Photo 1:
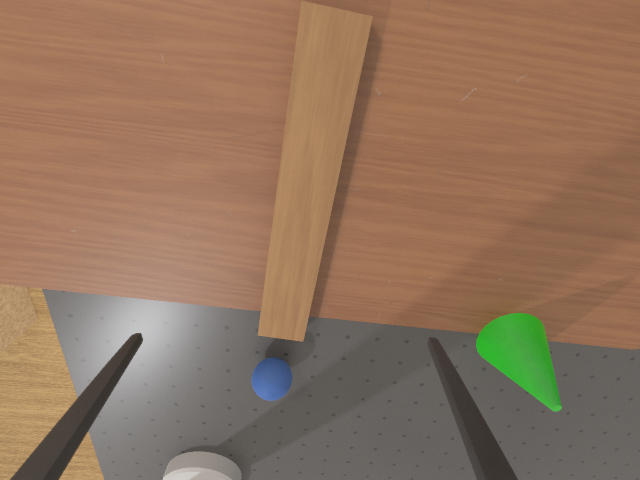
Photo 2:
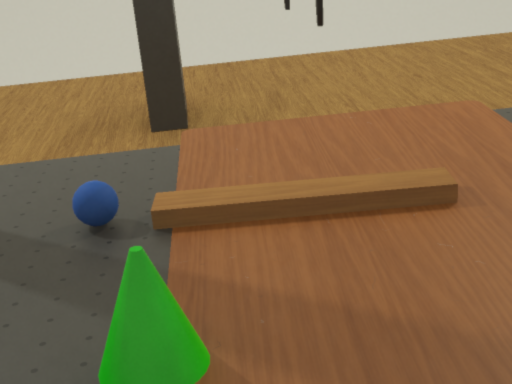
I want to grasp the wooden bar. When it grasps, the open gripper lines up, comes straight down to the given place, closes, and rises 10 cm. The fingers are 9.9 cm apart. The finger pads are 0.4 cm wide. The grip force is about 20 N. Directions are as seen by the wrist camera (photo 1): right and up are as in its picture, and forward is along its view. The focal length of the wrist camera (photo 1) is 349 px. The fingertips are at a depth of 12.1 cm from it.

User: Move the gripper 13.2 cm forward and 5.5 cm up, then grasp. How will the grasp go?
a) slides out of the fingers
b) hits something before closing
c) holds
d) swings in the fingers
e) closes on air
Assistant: c
